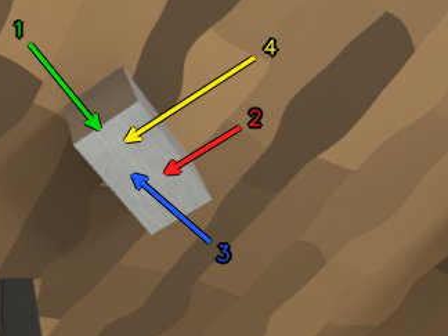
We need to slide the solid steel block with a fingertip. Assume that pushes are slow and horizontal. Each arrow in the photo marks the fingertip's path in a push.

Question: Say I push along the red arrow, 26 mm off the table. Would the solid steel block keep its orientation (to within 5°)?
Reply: No.
